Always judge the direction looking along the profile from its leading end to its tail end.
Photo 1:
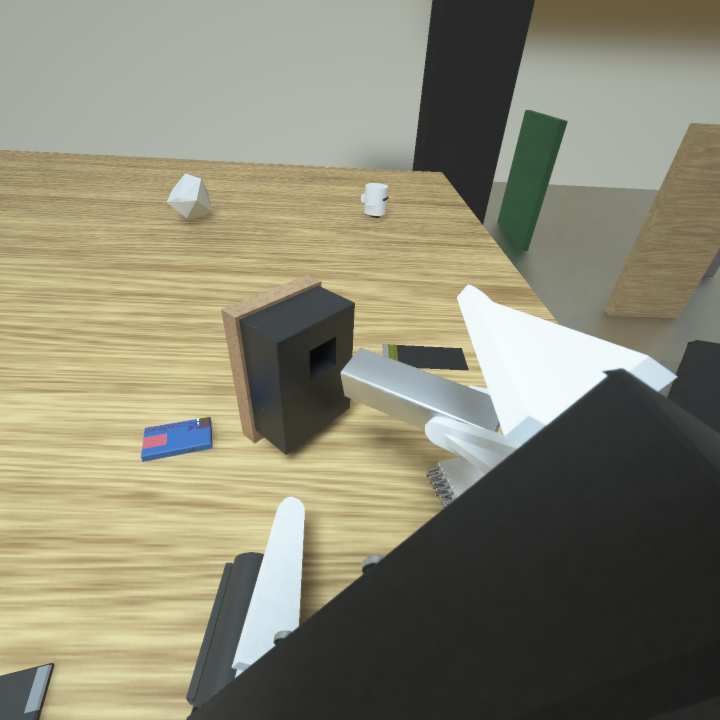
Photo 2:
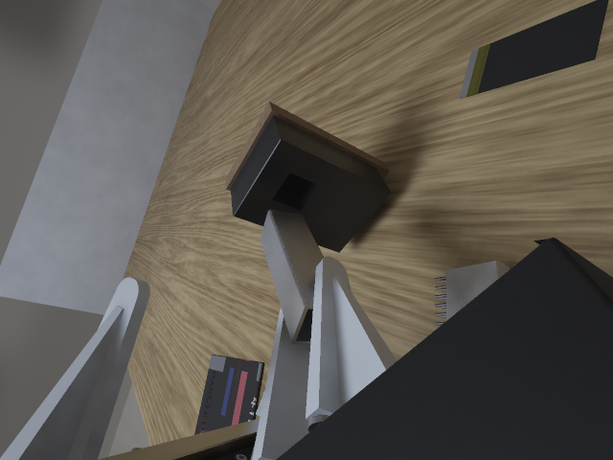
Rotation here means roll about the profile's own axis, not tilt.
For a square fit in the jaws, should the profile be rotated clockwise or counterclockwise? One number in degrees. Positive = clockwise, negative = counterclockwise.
-14

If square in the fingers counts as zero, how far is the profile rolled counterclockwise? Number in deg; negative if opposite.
-14
